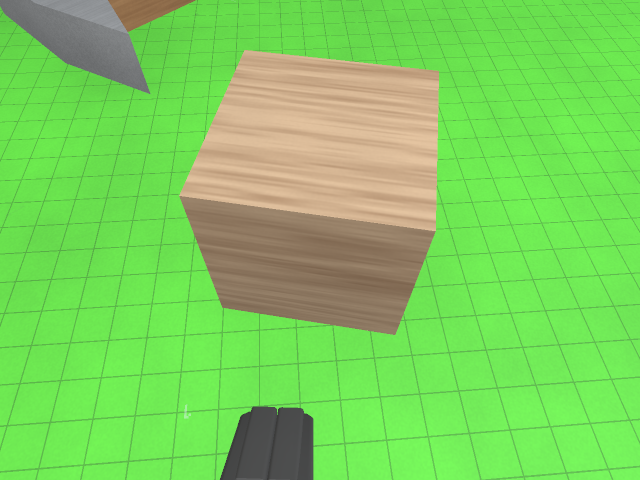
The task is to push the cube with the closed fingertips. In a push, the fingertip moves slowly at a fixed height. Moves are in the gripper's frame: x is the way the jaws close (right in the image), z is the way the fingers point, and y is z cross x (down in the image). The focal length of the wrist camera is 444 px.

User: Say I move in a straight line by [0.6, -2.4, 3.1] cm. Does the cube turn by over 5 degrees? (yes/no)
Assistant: no

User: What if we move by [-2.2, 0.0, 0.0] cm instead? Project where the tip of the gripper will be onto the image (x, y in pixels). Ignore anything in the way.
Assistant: [190, 415]

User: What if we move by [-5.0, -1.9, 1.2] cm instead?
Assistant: [93, 321]
